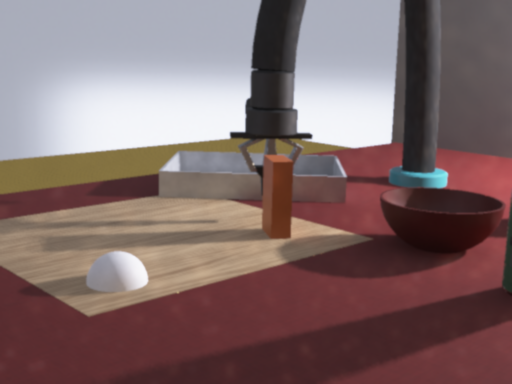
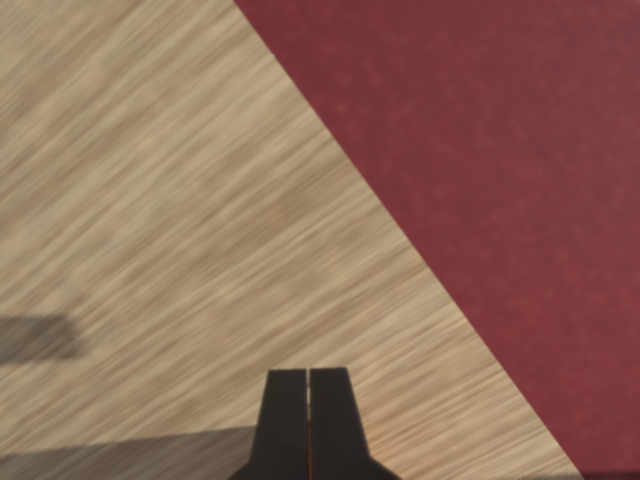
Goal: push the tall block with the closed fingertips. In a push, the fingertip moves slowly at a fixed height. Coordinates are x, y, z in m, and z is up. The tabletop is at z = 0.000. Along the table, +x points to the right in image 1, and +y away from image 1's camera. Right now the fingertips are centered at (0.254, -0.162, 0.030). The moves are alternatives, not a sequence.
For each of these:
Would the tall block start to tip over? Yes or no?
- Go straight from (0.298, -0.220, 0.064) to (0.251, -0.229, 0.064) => Yes
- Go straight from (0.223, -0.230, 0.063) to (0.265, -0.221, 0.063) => Yes
